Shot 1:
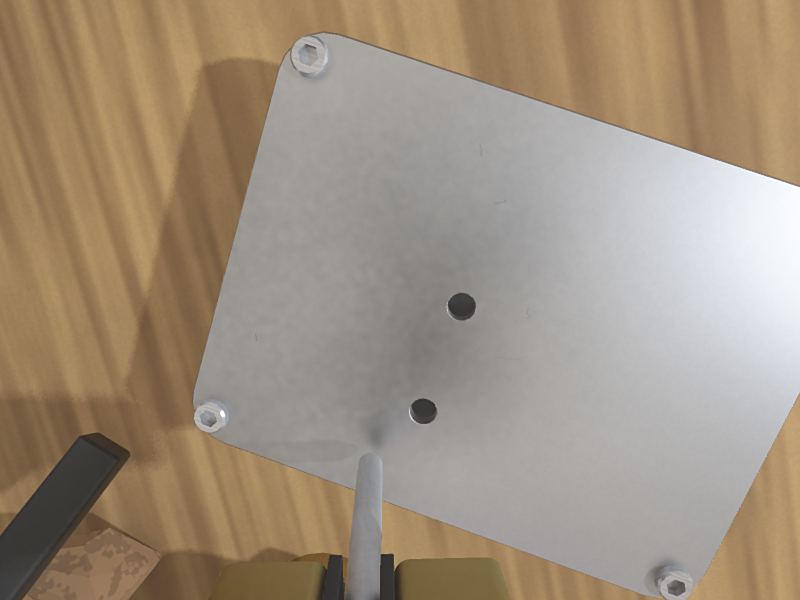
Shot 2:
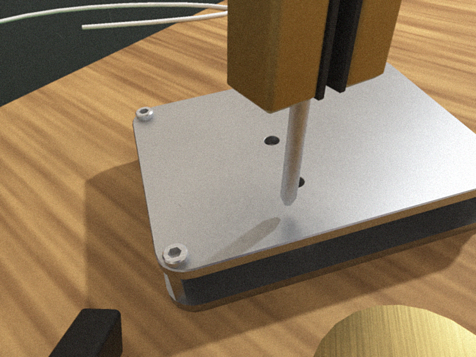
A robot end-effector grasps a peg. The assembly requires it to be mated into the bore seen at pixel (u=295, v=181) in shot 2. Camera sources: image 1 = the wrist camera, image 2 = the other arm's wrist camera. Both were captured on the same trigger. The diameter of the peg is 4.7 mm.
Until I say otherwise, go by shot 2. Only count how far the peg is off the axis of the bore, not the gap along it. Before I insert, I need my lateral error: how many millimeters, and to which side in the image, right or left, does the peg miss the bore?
2.4 mm, left
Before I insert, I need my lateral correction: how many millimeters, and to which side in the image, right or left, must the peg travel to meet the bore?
2.4 mm, right
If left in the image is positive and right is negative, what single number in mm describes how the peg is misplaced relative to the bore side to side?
+2.4 mm
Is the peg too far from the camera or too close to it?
Too close to the camera, by 12.9 mm.
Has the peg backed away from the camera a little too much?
No
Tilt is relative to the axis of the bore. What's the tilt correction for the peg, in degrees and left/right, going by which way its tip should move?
6° right
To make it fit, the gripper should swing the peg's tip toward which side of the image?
Right
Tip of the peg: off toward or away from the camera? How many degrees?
Toward, 4°
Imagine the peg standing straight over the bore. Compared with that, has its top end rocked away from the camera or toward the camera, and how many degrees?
Away from the camera, 4 degrees.
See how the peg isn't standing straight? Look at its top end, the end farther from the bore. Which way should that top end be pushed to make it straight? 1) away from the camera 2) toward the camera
2
